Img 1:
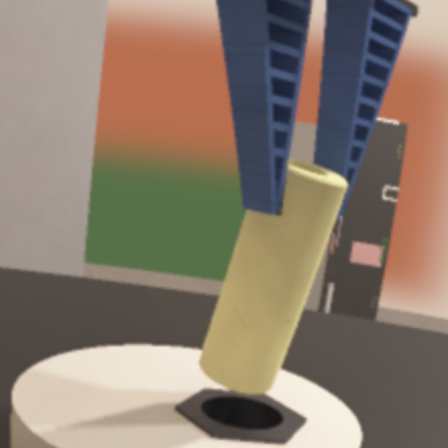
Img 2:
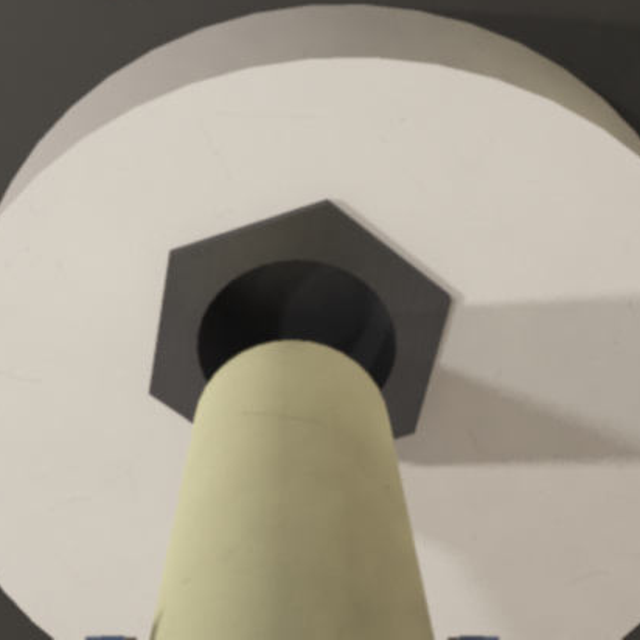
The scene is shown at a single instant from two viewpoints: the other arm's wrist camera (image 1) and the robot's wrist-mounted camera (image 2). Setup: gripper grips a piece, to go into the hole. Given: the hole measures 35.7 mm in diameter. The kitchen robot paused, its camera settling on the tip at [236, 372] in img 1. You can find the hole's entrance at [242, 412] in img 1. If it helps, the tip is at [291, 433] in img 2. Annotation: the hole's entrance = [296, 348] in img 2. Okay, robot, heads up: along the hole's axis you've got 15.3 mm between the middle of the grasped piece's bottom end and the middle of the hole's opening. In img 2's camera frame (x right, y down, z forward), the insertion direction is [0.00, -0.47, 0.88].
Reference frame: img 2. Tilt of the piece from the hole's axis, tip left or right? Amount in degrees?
0°

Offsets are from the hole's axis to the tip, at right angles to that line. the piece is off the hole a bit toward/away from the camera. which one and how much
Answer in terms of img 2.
away, 7.5 mm

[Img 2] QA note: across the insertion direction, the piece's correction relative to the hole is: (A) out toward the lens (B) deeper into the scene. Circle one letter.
A

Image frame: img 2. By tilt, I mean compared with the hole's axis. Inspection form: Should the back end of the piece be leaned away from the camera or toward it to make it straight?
The back end should be leaned 13° away from the camera.

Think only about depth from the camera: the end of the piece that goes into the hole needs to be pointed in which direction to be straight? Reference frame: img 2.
Toward the camera

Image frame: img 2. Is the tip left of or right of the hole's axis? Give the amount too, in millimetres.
left, 0.9 mm
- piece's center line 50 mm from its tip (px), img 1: [274, 264]
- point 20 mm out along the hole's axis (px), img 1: [249, 367]
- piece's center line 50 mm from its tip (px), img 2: [291, 586]
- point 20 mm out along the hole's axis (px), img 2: [297, 412]
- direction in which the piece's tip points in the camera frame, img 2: [0.00, -0.26, 0.97]
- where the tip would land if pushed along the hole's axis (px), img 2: [291, 383]
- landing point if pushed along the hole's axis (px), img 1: [231, 405]

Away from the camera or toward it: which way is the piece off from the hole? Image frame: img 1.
away

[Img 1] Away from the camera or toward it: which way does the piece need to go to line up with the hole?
toward

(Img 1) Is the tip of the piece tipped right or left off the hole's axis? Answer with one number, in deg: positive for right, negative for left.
-10
